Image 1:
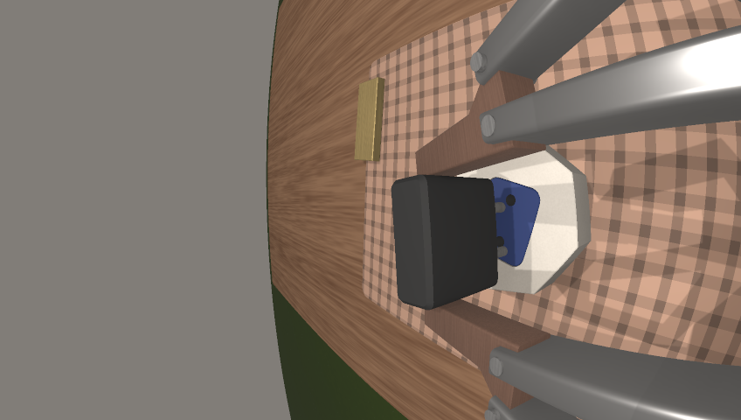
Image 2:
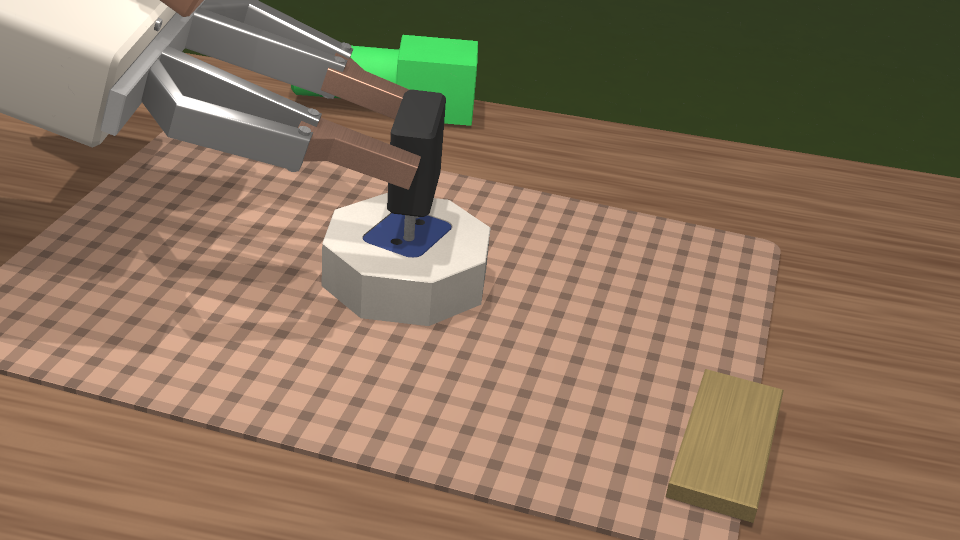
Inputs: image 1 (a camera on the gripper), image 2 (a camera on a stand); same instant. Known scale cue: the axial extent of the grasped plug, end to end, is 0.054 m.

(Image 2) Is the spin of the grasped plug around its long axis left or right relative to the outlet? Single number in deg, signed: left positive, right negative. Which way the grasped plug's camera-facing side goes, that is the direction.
-22

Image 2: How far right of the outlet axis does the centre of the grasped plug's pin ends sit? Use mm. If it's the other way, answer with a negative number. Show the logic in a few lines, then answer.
Leading end at [412, 227], outlet at [408, 231]
Gap along the axis ≈ 0.2 mm
Pushed straight in, it lands at [412, 228]
Its miss has a component of 3.8 px right
Scale that way ≈ 2.39 px/mm
Offset = 3.8 / 2.39 = 1.6 mm
Final answer: 1.6

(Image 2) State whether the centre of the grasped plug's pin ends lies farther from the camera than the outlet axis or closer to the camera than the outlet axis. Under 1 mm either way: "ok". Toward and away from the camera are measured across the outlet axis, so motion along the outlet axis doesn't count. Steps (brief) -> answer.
Image 2: leading end at [412, 227], outlet at [408, 231]
Image 1: leading end at [503, 229], outlet at [505, 221]
Let g be the gap along the axis, d the offset away from image 2's camera, and s the offset to the right in image 2
s ≈ 1.6 mm
In image 2 it looks 1.8 mm out along the axis: 0.86 g + 0.52 d = 1.8
In image 1 it looks 3.2 mm across the axis (down is positive): 1.0 d + 0.04 s = 3.2
Solving: g = 0.2 mm, d = 3.1 mm
Final answer: Farther

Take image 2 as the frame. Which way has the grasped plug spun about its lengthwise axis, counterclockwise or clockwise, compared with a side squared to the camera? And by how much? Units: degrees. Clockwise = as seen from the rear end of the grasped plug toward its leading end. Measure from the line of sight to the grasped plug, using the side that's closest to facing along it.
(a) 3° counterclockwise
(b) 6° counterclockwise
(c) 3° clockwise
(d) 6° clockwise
d

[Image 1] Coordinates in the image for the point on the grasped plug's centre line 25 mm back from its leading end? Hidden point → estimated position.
[468, 234]

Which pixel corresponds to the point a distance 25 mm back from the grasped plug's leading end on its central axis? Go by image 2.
[415, 175]

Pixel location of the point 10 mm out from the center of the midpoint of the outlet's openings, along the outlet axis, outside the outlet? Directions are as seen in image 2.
[409, 211]

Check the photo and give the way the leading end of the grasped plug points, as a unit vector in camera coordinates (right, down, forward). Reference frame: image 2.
[-0.08, 0.84, 0.54]

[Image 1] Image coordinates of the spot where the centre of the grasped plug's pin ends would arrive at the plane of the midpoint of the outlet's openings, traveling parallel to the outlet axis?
[503, 229]

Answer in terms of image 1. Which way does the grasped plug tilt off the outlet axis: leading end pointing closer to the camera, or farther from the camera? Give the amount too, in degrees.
0°
